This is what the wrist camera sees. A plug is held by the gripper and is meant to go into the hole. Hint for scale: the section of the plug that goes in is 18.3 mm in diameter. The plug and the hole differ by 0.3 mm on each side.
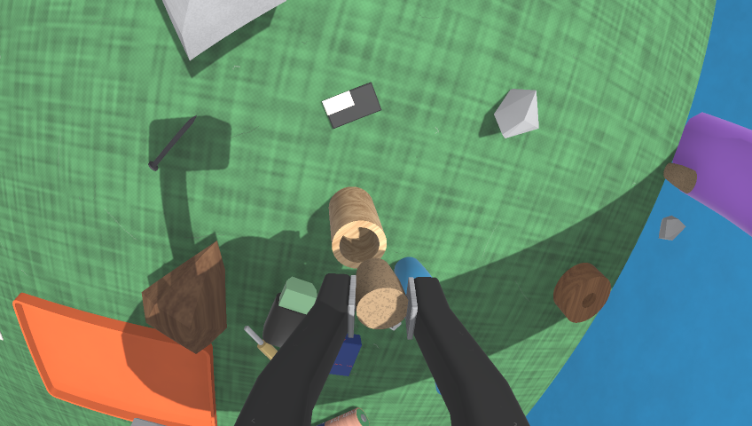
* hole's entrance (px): [359, 245]
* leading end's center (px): [373, 272]
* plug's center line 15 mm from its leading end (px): [379, 294]
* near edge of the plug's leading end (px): [370, 258]
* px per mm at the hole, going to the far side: 1.9
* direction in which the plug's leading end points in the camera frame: [-0.15, -0.41, 0.90]
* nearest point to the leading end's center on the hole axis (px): [365, 272]
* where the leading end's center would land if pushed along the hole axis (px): [366, 245]
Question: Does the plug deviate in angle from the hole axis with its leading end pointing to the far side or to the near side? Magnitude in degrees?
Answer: 0.0 deg
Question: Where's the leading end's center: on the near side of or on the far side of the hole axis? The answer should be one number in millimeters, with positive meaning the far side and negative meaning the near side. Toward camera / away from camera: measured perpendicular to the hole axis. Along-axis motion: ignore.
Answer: 1
